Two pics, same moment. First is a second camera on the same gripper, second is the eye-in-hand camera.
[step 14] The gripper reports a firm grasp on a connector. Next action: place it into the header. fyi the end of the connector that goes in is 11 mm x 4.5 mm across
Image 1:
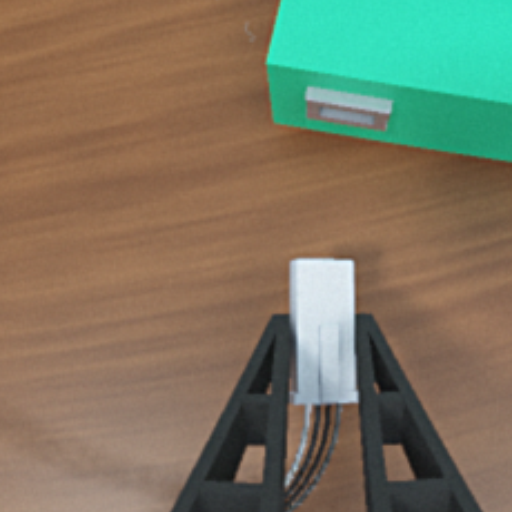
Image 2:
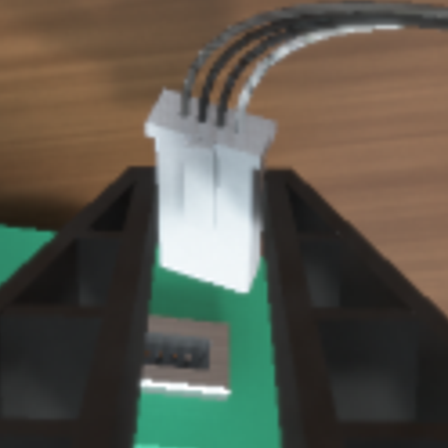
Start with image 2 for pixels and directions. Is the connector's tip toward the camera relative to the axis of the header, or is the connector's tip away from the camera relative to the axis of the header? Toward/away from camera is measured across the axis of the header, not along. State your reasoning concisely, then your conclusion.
Image 2: leading end at [209, 265], header at [169, 350]
Image 1: leading end at [321, 260], header at [346, 116]
Let g be the gap along the axis, d the offset away from image 2's camera, and s the offset to the right in image 2
s ≈ 0.9 mm
In image 2 it looks 10.8 mm out along the axis: 0.45 g + 0.89 d = 10.8
In image 1 it looks 27.2 mm out along the axis: 0.93 g + 0.36 d - 0.1 s = 27.2
Solving: g = 30.6 mm, d = -3.4 mm
Answer: Toward
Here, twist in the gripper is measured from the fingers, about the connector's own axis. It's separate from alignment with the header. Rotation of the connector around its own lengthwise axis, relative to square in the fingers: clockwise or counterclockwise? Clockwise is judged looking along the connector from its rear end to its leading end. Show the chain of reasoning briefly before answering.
Across its leading end, its midline runs from [166, 251] to [253, 280]
Square in the fingers, that would run from [163, 265] to [256, 266]
So it's rolled about 21° clockwise
Answer: Clockwise
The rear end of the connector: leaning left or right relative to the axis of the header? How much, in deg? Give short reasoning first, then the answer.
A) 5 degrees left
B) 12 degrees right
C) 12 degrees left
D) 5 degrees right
Leading end at [209, 265]
20 mm back along its center line: [210, 160]
If it were straight, that would be at [244, 175]
The difference has a component of 37.1 px left
At about 9.38 px/mm, that's 37.1 / 9.38 = 4.0 mm
Its rear end leans asin(4.0 / 20) = 12° that way, so its leading end points right
Answer: C
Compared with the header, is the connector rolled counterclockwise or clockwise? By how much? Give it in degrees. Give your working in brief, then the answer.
Across its leading end, its midline runs from [166, 251] to [253, 280]
Matched to the header, that would run from [163, 265] to [256, 266]
So it's rolled about 20° clockwise
Answer: 20 degrees clockwise
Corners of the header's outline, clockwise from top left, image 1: [319, 106], [375, 116], [373, 125], [318, 115]
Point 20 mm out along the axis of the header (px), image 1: [330, 209]
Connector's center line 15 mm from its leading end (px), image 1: [322, 341]
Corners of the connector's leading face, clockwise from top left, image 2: [173, 237], [259, 265], [246, 295], [159, 266]
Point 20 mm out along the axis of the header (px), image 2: [195, 282]
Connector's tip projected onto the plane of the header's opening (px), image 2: [167, 374]
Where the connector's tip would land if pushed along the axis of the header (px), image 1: [348, 109]
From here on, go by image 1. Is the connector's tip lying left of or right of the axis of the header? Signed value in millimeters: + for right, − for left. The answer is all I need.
0.1
